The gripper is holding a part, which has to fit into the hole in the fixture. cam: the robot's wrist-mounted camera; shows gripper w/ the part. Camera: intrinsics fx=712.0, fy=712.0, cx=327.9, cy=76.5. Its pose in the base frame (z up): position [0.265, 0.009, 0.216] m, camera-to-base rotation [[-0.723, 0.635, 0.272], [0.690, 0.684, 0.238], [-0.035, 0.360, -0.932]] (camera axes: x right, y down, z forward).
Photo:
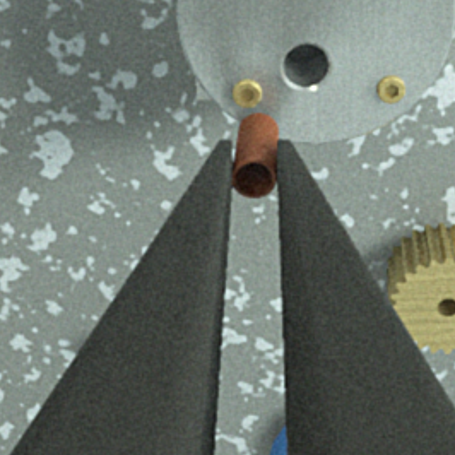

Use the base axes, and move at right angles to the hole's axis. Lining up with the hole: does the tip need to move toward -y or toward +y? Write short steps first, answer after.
Move to the right ≈ 12.3 mm, along [-0.75, 0.65, -0.12]
Move further from the camera ≈ -14.4 mm, along [0.66, 0.75, -0.01]
y: 12.3 × 0.65 + -14.4 × 0.75 = -2.8 mm
So: -y

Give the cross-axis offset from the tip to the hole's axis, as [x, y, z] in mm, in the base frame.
[-18.7, -2.7, -1.4]

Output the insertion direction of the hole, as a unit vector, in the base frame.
[0.09, -0.08, -0.99]

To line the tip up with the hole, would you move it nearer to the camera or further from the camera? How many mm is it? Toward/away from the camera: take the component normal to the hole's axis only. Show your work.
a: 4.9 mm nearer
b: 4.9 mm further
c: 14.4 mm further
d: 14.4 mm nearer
Tip at (258, 131), hole at (306, 66)
Gap along the axis ≈ 3.2 mm
Pushed straight in, it lands at (258, 126)
Its miss has a component of 55.5 px further from the camera
Scale that way ≈ 3.86 px/mm
Offset = 55.5 / 3.86 = 14.4 mm
So: d

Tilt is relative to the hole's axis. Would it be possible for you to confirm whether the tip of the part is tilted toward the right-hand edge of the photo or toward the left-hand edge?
It is tilted toward the right-hand edge.

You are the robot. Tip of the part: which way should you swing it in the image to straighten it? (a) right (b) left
b

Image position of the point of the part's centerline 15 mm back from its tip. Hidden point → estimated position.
(255, 160)

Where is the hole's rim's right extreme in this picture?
(329, 65)

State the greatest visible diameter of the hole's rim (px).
46

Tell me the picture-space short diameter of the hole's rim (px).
43

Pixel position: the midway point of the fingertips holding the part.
(255, 156)

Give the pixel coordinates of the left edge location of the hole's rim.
(283, 68)

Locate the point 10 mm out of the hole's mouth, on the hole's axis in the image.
(308, 82)

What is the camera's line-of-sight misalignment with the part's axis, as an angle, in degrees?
25

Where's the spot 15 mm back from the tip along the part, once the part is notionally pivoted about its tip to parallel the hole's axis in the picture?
(258, 161)

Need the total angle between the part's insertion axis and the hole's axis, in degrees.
2
